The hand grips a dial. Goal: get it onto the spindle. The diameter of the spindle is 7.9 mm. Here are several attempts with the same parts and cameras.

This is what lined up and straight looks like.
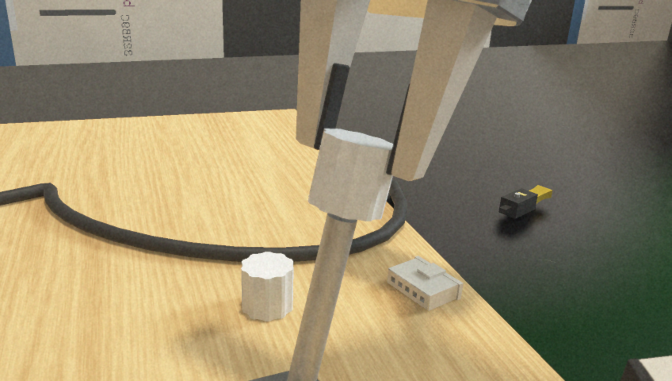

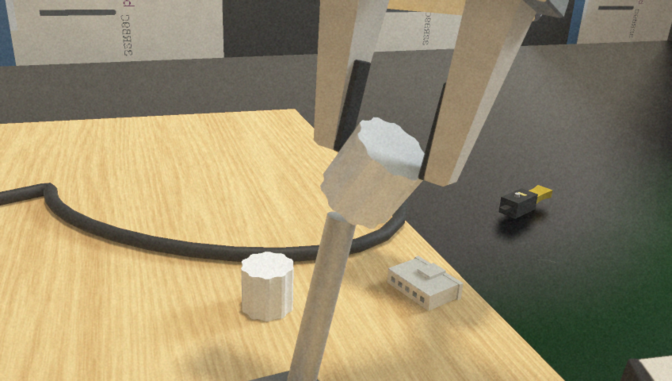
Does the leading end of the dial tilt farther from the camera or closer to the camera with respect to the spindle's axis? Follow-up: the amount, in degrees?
Farther, 25.3°
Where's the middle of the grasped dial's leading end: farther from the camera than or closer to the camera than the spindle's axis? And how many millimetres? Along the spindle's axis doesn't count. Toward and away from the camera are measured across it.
Closer, 2.8 mm
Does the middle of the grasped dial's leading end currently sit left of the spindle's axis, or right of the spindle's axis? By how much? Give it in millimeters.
Right, 1.9 mm

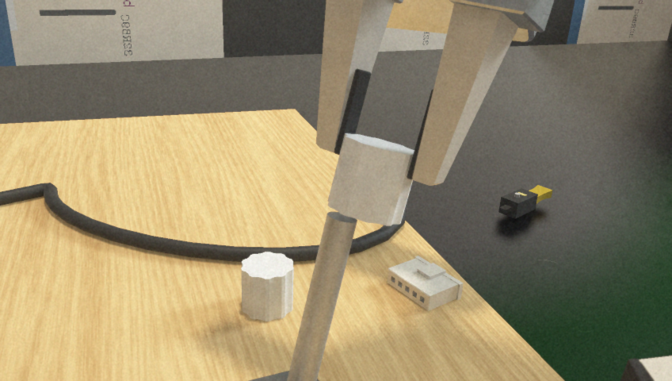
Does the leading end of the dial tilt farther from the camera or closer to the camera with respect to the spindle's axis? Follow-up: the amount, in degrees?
Closer, 1.8°
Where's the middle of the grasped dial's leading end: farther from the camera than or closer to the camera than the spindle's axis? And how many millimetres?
Farther, 1.1 mm
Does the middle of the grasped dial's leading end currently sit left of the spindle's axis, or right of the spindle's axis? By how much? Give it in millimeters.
Right, 5.0 mm
